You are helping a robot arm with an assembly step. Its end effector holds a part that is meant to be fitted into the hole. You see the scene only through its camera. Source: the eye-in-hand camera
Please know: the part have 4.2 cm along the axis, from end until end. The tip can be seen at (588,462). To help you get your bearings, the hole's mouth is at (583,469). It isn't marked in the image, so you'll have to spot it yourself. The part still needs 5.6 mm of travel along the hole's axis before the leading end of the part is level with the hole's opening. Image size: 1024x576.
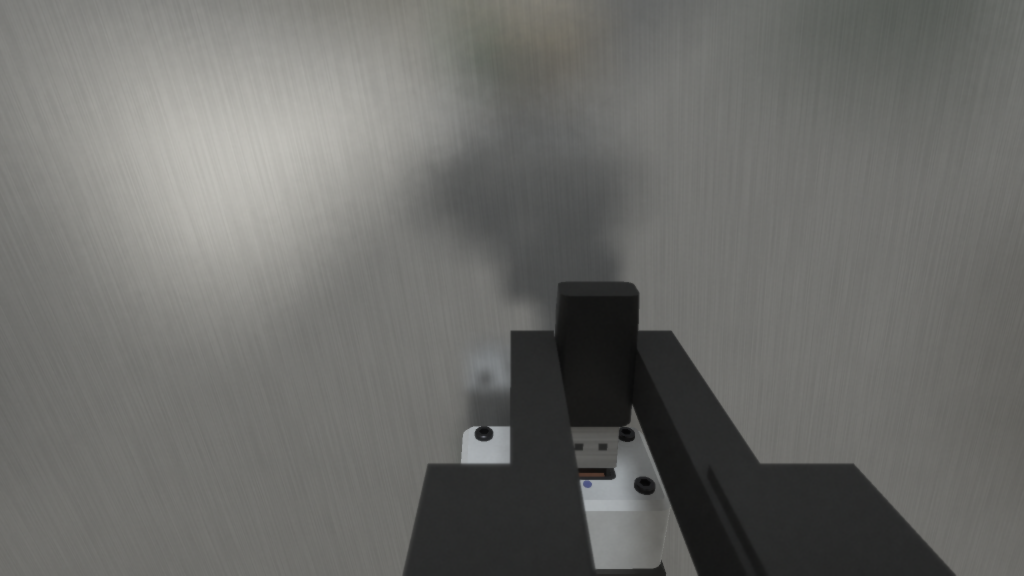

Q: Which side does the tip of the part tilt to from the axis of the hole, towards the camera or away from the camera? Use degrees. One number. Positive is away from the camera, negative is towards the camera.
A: -2
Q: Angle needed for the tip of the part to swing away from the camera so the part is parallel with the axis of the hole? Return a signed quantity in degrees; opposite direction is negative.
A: 2
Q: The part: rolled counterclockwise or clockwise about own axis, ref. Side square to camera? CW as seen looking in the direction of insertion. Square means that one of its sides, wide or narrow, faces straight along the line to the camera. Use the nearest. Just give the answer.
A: counterclockwise
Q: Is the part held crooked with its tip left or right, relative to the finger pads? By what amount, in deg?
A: 0 degrees
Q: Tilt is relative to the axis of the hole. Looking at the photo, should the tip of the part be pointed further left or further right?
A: It should be pointed further left.
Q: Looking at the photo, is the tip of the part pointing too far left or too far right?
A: It's pointing too far right.
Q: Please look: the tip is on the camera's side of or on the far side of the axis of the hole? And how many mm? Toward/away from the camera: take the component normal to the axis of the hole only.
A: camera's side, 4 mm
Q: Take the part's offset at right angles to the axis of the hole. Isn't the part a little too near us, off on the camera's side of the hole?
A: Yes
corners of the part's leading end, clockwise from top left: (561,456), (613,456), (616,468), (562,468)
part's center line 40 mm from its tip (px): (597,296)
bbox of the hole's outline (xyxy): [556, 462, 611, 476]
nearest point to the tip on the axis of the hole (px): (585,450)
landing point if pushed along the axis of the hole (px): (586,481)
